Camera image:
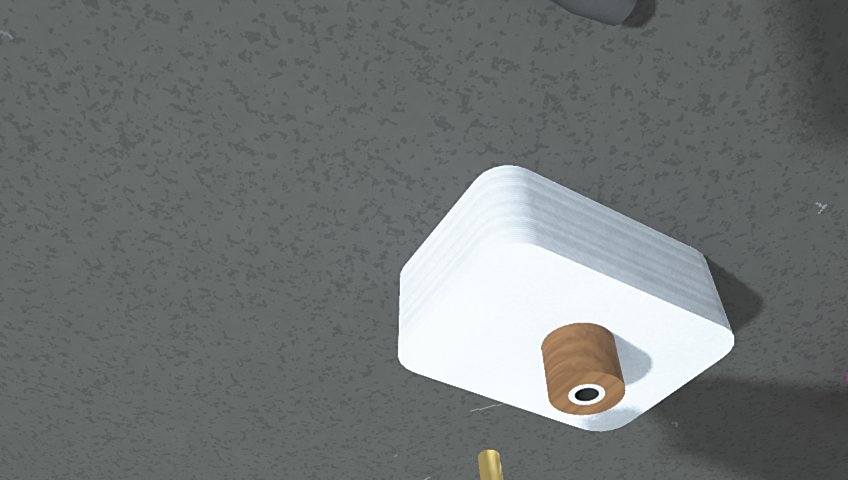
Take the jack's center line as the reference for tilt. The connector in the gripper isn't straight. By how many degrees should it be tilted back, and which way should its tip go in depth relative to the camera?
6.9°, tip toward the camera
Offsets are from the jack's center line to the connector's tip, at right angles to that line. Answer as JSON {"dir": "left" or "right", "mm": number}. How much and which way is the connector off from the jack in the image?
{"dir": "left", "mm": 19}
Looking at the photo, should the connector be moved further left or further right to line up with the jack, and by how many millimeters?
Further right, 19 mm
